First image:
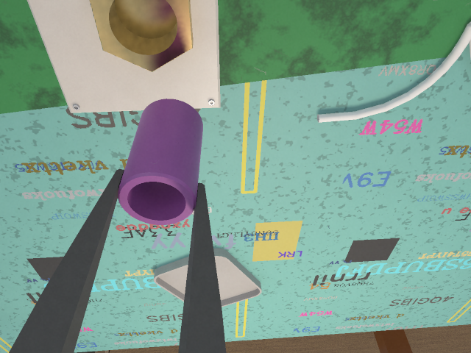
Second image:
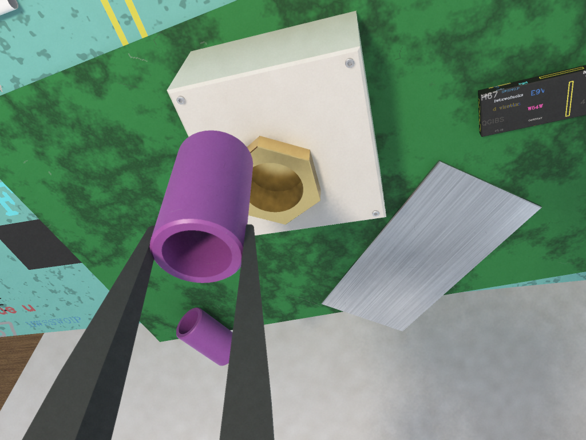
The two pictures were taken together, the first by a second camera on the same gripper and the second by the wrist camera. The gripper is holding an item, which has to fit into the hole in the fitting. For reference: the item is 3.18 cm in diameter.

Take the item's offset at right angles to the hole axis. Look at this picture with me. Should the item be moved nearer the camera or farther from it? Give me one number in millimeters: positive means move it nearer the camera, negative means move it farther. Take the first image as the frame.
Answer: +36 mm
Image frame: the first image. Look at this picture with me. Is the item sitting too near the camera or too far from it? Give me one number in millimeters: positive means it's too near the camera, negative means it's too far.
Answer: -36 mm
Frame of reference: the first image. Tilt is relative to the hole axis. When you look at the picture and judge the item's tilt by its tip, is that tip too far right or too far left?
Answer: The tip is too far right.
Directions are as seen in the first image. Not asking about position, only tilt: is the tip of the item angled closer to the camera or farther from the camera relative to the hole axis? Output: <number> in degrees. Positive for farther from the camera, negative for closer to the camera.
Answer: 1
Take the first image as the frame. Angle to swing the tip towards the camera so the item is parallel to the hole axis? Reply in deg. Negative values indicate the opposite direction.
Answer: 1
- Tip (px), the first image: (172, 125)
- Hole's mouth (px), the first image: (143, 24)
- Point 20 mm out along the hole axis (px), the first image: (139, 43)
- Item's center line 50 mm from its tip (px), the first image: (157, 197)
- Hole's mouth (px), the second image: (272, 188)
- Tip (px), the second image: (215, 162)
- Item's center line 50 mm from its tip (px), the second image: (198, 249)
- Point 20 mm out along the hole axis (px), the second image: (268, 213)
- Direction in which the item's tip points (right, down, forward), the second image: [-0.01, -0.69, 0.72]
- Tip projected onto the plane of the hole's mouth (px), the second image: (227, 127)
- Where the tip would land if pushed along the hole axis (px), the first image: (174, 92)
